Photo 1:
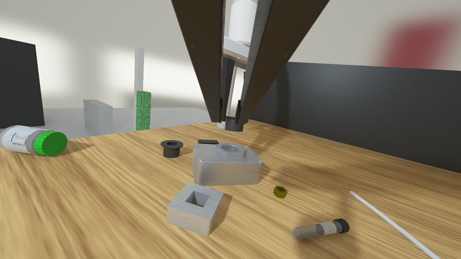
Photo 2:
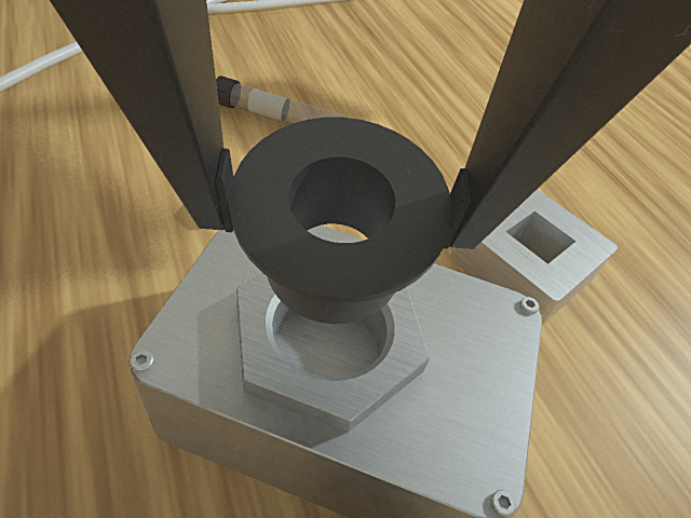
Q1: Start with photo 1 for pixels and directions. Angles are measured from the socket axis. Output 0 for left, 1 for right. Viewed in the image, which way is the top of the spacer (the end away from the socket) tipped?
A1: 0
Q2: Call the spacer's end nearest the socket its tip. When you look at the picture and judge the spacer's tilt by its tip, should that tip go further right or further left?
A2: The tip should go further left.
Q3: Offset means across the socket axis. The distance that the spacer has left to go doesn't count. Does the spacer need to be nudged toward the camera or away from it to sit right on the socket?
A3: Toward it
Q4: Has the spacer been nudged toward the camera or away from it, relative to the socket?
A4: Away from it
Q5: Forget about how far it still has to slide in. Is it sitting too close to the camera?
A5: No
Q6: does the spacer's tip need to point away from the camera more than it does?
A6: yes
